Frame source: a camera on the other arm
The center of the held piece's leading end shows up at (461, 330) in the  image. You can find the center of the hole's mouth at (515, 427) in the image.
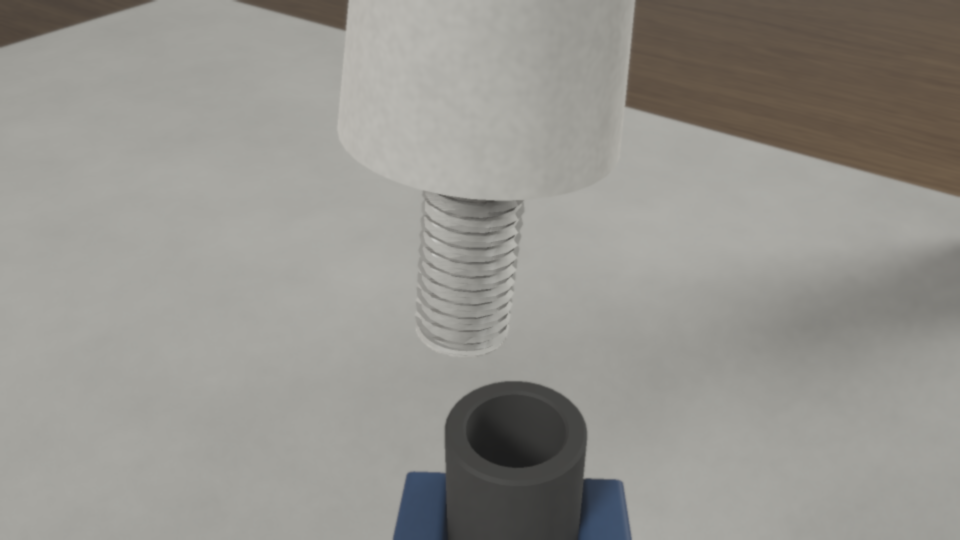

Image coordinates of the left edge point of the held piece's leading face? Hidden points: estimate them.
(415, 327)

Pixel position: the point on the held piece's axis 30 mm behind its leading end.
(487, 53)

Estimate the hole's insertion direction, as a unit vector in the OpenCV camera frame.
[0.00, 0.81, 0.59]

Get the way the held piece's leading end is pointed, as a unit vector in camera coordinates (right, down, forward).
[-0.09, 0.84, 0.53]

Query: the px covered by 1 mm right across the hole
9.1

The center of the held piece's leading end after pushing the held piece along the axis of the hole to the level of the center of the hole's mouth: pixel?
(462, 409)

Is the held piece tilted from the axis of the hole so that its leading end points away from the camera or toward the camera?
Toward

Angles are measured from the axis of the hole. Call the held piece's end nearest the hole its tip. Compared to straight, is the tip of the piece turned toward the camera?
Yes

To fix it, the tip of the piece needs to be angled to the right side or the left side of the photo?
It needs to be angled to the right side.

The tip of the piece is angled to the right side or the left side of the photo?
It is angled to the left side.

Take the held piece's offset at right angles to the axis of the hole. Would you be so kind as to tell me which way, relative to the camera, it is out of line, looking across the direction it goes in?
Away from the camera

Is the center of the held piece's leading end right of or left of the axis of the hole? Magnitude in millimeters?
Left, 5.9 mm

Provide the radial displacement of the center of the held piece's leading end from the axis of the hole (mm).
6.5 mm
